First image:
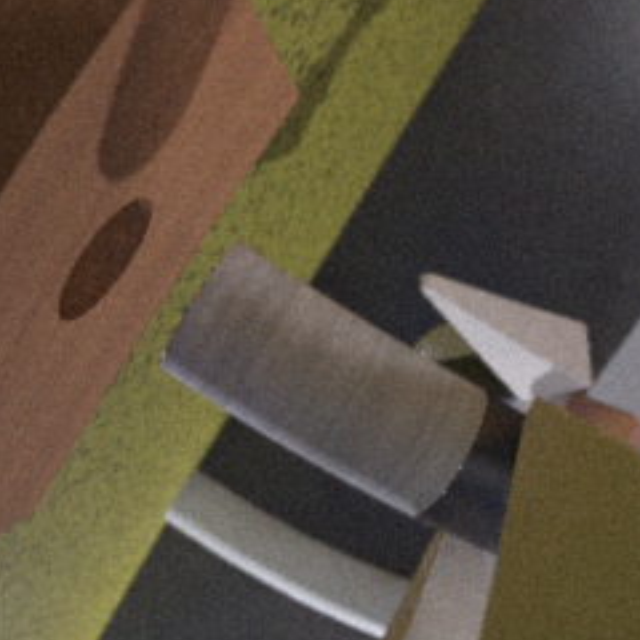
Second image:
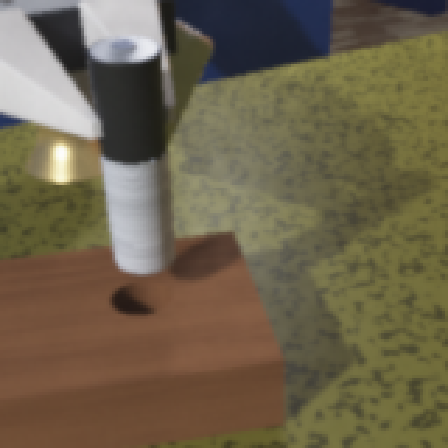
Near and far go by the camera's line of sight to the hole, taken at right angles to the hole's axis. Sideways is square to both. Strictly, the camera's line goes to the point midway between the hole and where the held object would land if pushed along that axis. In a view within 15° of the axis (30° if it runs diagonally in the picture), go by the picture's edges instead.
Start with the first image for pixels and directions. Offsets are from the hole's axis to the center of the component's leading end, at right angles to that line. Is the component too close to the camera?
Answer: Yes.
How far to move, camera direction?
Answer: 2.7 mm away from the camera.
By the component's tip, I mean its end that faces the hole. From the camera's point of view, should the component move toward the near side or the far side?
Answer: Toward the far side.
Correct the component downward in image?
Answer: Yes
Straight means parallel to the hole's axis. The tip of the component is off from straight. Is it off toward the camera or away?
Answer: toward
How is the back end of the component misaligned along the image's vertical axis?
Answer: Tilted up
